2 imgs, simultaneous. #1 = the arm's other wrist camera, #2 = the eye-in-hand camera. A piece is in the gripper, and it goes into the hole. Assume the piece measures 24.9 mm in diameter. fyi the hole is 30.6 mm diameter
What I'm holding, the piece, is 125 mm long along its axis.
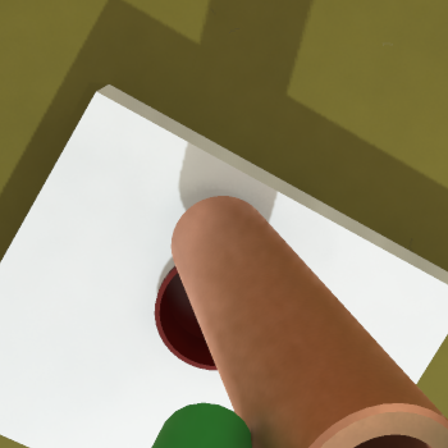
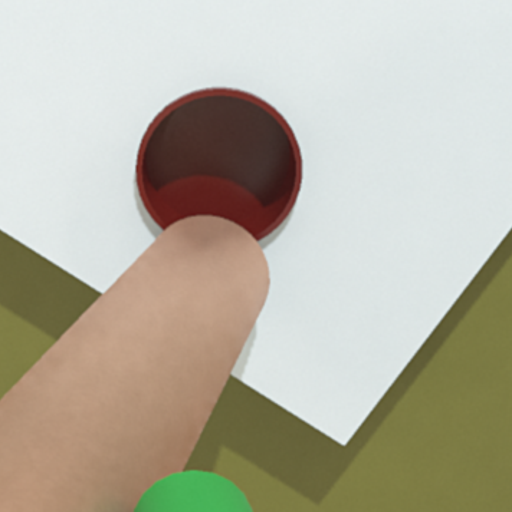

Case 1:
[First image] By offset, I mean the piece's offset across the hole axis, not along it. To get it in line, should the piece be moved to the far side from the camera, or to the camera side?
To the far side from the camera, 20 mm.

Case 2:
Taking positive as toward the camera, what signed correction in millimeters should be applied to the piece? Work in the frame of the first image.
-20 mm

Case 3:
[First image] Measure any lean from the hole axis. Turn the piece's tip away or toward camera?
toward

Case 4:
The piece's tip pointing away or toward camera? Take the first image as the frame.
away

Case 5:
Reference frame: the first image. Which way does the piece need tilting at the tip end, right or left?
Right
